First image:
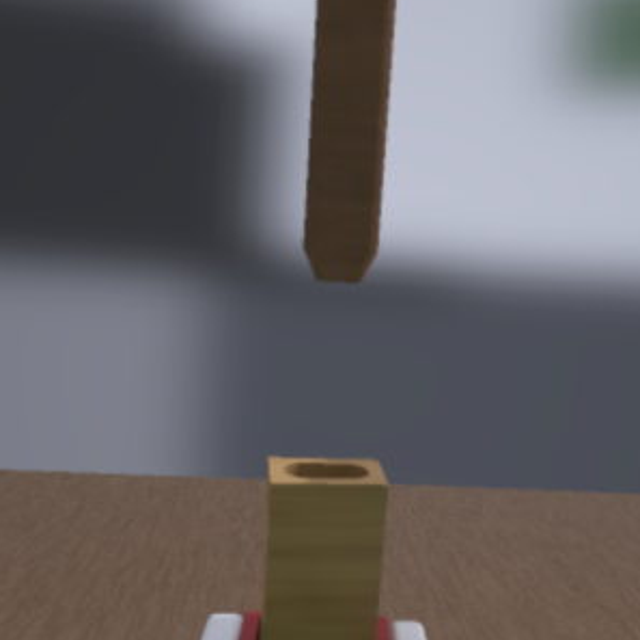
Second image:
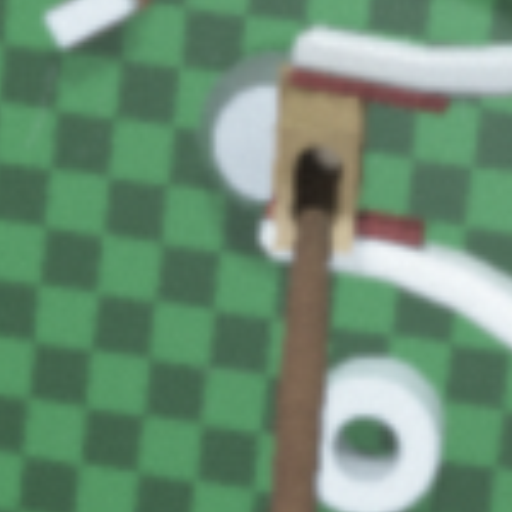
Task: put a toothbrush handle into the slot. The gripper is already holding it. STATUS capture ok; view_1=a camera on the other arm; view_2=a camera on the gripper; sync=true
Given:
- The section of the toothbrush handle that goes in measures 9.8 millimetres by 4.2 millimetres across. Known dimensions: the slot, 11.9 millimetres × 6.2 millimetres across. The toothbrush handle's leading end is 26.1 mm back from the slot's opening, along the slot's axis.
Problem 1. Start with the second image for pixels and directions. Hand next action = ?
It's lined up and straight, so push it straight in.
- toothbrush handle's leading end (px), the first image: (338, 281)
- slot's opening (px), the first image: (326, 470)
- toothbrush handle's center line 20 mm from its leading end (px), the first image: (348, 122)
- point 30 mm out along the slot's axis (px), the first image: (340, 250)
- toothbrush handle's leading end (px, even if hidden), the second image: (312, 243)
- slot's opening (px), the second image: (316, 191)
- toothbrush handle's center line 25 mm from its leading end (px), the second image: (308, 306)
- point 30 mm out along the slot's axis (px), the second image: (311, 252)
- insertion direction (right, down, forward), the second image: [-0.04, -0.13, 0.99]
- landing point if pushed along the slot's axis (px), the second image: (316, 191)
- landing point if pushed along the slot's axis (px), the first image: (326, 470)
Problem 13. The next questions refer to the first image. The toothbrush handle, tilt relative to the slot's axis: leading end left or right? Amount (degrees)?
0°
